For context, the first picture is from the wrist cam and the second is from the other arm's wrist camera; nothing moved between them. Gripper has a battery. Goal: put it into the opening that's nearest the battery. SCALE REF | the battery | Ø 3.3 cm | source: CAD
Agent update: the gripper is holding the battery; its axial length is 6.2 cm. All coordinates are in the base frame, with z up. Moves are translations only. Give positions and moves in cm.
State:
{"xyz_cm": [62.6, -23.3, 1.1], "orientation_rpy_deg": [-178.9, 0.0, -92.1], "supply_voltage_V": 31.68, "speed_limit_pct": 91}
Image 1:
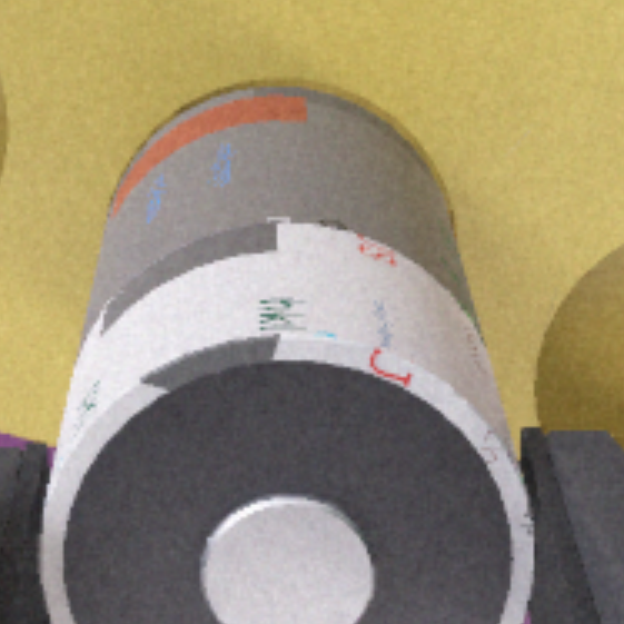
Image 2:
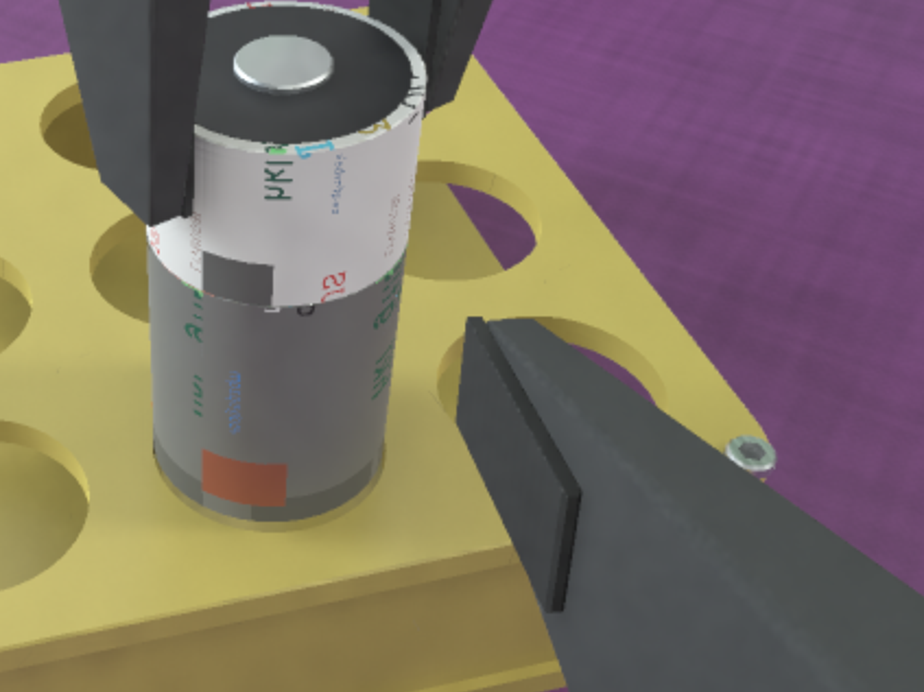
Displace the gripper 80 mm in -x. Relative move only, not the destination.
[-8.0, 0.0, 0.0]
